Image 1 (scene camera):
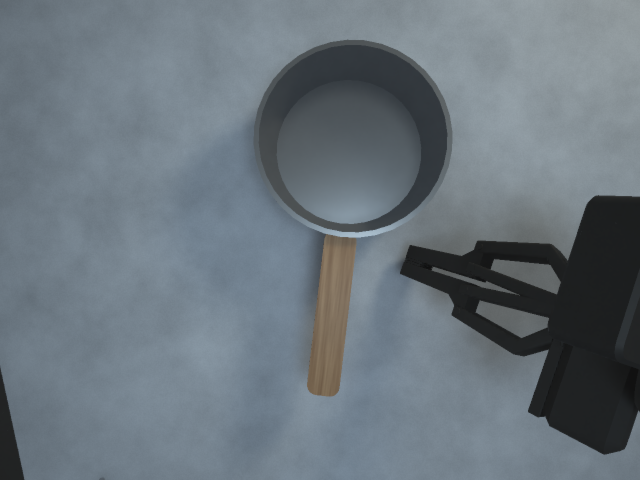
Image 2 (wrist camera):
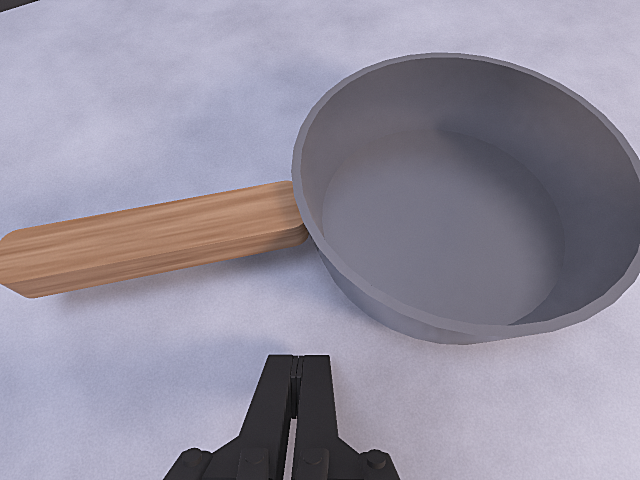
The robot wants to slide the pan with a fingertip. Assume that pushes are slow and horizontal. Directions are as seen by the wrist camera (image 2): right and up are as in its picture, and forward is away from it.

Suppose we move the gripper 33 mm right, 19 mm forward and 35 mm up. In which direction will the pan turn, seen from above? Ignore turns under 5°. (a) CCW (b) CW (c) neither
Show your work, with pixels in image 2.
The push goes from (299, 374) to (379, 275).
In image 2, it goes mostly up.
The center of mass is at (428, 207). Projected to the push's height, it's at (424, 216).
The push's line passes through the center of mass.
Pushing up, through the center of mass, slides it with almost no turn.
Answer: c
